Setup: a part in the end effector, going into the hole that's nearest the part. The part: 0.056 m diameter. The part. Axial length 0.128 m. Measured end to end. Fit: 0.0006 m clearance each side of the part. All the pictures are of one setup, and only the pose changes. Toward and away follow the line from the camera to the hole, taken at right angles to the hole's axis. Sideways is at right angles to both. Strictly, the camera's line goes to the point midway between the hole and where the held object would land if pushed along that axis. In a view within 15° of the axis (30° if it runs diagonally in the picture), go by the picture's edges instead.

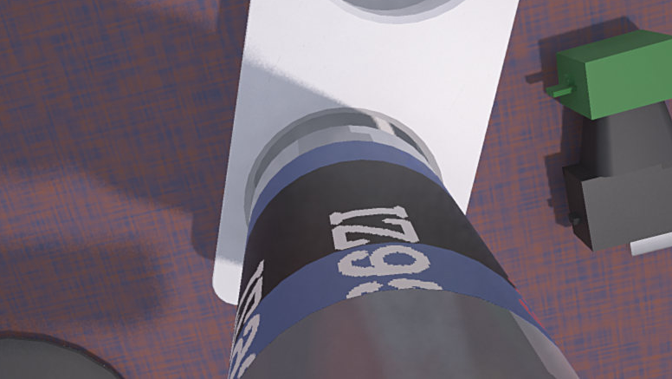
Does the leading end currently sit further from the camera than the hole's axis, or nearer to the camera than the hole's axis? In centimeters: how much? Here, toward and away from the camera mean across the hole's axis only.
0.00 cm
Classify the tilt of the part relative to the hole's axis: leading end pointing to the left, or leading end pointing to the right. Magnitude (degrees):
0°
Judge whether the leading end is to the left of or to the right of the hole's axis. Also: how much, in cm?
0.00 cm
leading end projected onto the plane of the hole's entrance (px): [344, 205]
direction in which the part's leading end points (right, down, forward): [0.00, -0.28, 0.96]
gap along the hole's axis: 0.92 cm

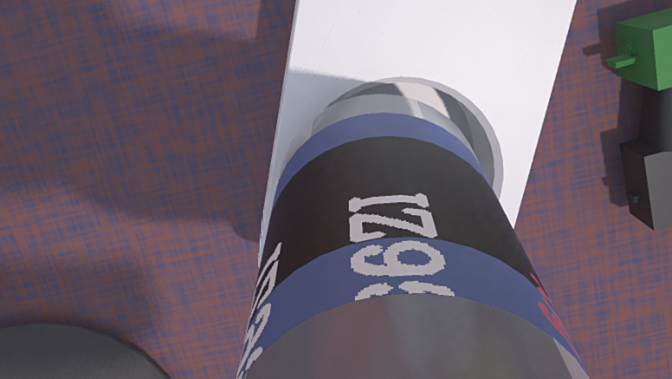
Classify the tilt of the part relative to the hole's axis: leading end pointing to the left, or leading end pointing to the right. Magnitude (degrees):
6° right
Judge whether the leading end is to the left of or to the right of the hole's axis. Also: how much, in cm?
0.61 cm left
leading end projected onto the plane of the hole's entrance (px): [375, 181]
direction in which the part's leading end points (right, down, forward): [0.08, -0.37, 0.93]
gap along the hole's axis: 0.38 cm
